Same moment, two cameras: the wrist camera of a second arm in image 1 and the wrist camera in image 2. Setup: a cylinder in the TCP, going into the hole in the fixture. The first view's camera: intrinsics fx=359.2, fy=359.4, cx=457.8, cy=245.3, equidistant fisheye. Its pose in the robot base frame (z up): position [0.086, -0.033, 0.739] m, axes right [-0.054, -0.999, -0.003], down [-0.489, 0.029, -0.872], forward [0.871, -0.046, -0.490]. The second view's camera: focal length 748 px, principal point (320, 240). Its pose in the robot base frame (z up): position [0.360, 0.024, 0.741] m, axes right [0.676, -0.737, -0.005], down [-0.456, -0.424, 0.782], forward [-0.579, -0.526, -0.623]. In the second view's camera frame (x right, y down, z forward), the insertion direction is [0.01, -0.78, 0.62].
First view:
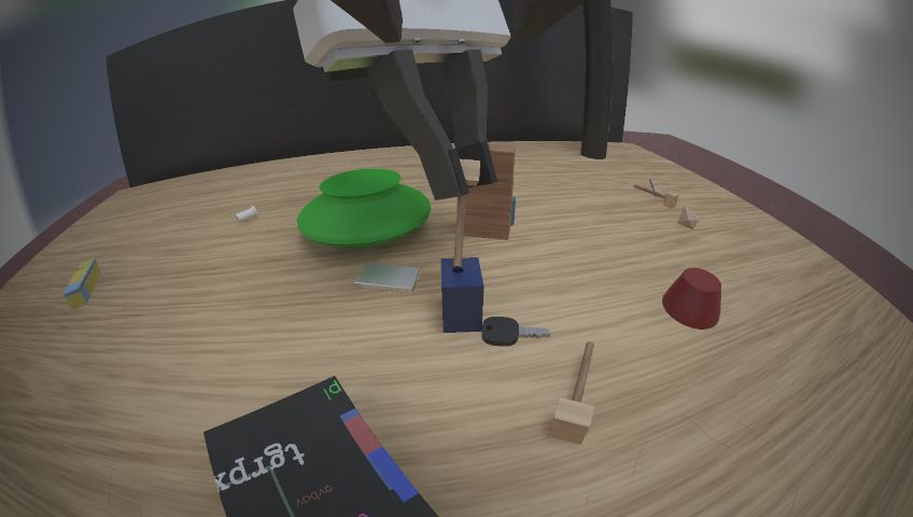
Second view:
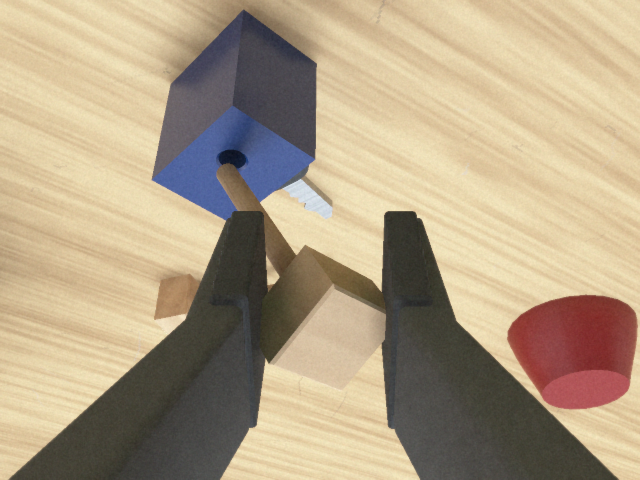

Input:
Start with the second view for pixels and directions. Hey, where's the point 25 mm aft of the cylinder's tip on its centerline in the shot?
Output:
(264, 230)
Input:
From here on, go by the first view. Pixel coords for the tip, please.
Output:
(457, 265)
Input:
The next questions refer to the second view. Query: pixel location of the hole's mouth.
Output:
(232, 161)
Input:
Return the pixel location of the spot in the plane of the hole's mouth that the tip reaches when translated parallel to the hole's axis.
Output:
(227, 162)
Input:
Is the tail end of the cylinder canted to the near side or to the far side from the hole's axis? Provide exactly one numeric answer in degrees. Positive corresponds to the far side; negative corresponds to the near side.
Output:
-21
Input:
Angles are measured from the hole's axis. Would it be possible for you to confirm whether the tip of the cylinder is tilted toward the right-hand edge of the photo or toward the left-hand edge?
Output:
It is tilted toward the left-hand edge.
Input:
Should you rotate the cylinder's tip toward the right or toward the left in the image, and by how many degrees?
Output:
Toward the right, 20°
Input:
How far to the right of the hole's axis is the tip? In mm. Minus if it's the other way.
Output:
-0.9
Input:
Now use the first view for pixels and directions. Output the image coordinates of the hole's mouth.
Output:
(457, 269)
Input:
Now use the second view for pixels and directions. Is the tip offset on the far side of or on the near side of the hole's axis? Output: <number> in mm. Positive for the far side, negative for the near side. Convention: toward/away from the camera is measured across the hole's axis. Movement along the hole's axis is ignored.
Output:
0.7
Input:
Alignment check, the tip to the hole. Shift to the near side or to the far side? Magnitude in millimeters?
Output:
0.7 mm to the near side
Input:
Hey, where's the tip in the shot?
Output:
(226, 173)
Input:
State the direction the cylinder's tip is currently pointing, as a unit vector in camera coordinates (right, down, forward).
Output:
[-0.39, -0.51, 0.76]
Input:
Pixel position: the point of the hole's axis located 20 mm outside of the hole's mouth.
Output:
(224, 231)
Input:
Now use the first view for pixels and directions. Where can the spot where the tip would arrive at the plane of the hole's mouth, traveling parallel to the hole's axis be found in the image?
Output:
(457, 270)
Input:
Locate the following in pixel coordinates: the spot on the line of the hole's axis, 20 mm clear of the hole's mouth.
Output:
(457, 239)
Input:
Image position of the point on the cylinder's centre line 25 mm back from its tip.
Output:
(460, 222)
